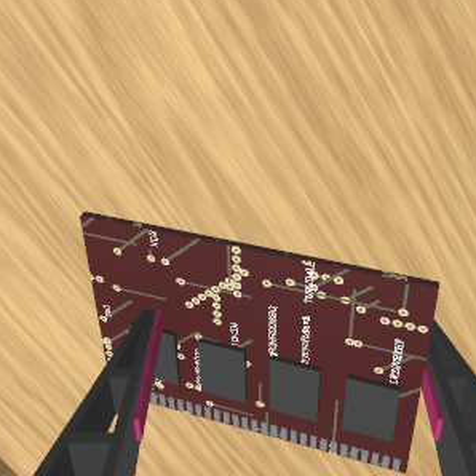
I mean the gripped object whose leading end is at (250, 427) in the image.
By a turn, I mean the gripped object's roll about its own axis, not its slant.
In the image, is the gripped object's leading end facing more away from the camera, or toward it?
Away

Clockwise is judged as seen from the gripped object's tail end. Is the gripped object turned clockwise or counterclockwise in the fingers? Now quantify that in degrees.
Clockwise, 16.1°

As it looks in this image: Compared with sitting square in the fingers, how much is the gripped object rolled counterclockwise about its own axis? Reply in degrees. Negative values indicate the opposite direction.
-16.1

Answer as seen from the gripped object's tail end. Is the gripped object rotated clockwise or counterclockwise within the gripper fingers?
Clockwise
